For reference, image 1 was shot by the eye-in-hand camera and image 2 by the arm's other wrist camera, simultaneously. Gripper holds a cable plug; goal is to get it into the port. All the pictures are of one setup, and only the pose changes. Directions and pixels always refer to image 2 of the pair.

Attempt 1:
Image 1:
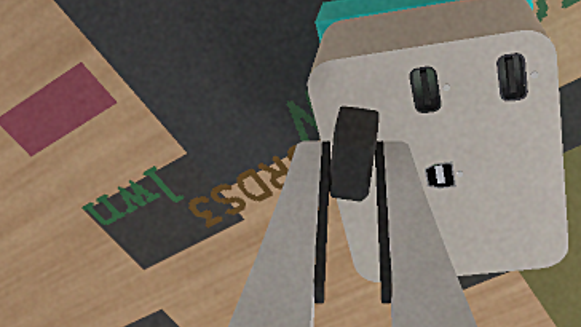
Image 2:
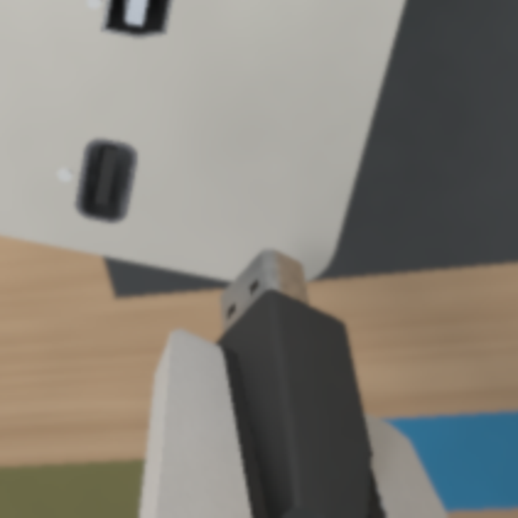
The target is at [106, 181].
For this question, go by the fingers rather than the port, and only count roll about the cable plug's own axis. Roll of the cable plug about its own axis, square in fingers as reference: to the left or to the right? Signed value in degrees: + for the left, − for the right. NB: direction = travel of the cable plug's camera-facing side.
-7
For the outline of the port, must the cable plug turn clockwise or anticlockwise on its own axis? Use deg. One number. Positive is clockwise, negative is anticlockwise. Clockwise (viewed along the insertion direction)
-18
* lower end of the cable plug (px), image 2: [260, 281]
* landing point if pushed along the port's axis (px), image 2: [244, 194]
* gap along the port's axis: 1.2 cm

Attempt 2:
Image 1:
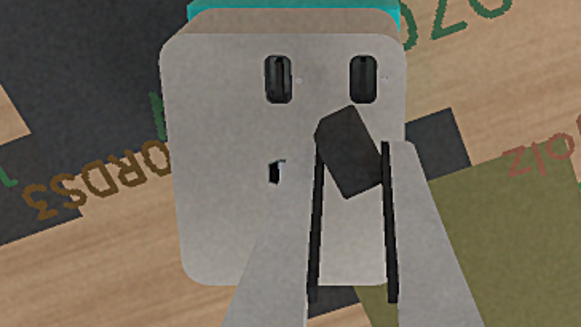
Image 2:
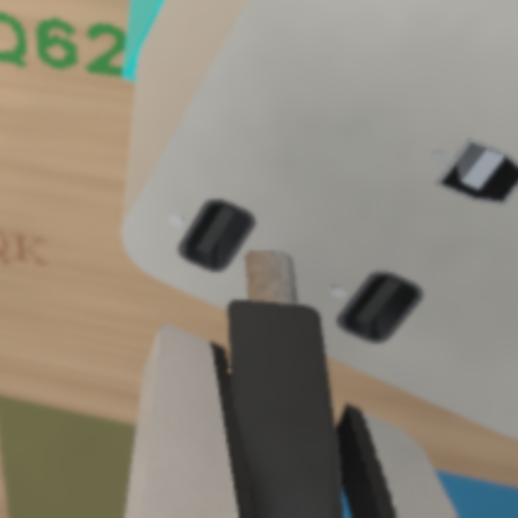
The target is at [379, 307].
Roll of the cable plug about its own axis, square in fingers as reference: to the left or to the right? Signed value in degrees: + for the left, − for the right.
27
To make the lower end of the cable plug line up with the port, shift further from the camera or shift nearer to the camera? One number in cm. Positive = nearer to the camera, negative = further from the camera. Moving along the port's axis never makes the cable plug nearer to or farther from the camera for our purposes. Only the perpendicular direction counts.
-2.0
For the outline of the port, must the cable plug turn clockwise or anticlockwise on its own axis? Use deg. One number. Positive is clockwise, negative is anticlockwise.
27
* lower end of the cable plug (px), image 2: [271, 279]
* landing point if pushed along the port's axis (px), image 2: [265, 195]
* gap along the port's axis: 1.1 cm

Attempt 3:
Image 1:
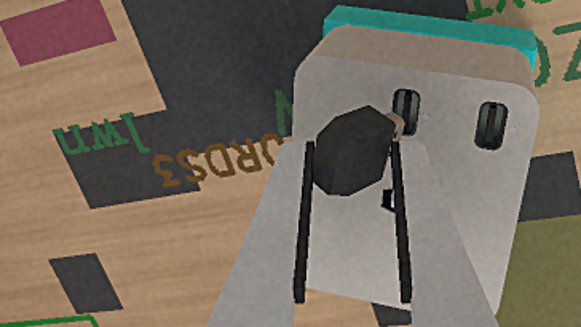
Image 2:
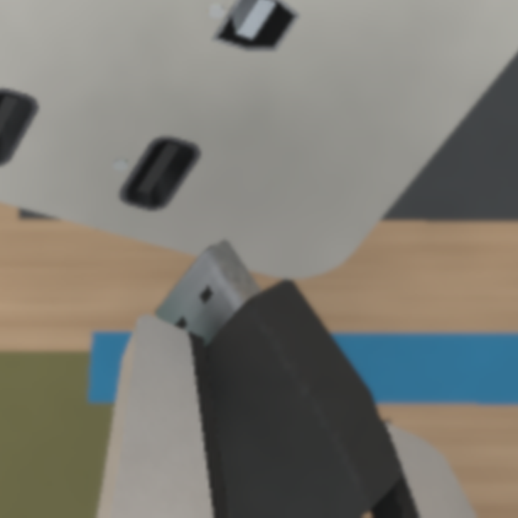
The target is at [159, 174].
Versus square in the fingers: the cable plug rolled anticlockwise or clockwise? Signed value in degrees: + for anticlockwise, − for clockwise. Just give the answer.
-15
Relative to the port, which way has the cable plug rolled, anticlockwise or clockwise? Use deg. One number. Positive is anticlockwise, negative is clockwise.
-9
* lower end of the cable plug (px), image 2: [190, 275]
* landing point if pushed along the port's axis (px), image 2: [171, 173]
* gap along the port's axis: 1.3 cm
